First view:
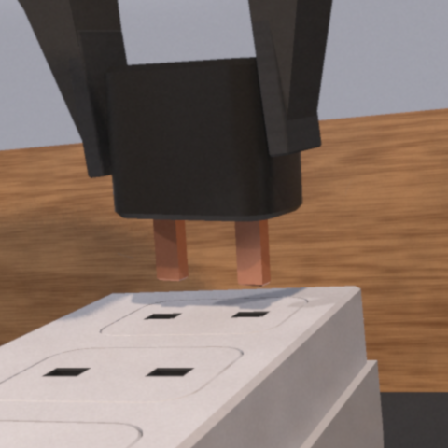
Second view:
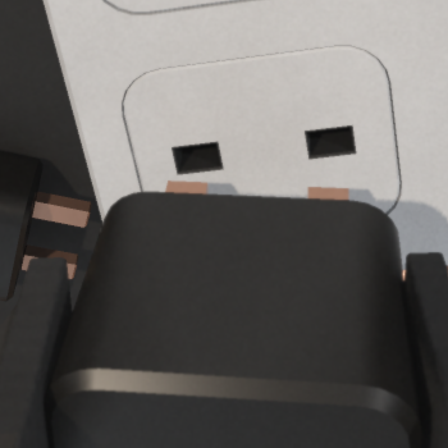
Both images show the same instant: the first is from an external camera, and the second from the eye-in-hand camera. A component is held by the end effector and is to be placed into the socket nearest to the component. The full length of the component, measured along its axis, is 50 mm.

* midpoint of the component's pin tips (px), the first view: (212, 281)
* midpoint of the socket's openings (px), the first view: (205, 315)
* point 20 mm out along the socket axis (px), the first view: (195, 229)
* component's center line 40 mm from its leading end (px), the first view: (202, 106)
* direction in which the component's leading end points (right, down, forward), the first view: [0.05, 0.98, 0.21]
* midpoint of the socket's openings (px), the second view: (263, 150)
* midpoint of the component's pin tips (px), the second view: (257, 193)
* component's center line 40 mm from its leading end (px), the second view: (236, 399)
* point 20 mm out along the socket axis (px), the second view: (263, 228)
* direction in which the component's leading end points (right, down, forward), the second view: [0.09, -0.41, 0.91]
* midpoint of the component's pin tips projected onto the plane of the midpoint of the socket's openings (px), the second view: (258, 166)
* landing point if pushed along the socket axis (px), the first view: (216, 312)
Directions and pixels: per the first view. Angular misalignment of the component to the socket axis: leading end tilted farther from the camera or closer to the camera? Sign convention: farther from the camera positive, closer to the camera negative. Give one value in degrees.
1
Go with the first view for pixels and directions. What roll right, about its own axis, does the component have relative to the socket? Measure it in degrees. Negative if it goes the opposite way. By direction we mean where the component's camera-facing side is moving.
-9
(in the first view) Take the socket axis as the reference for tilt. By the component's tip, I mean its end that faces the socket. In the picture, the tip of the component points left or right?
left
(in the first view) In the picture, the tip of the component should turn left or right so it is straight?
right
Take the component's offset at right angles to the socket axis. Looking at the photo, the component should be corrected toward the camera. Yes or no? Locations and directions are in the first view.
Yes
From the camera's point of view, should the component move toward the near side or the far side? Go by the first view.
Toward the near side.
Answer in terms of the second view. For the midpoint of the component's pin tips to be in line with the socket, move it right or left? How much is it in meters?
right, 0.0009 m
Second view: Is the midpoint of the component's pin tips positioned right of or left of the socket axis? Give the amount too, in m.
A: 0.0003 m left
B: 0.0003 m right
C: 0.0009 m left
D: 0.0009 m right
C
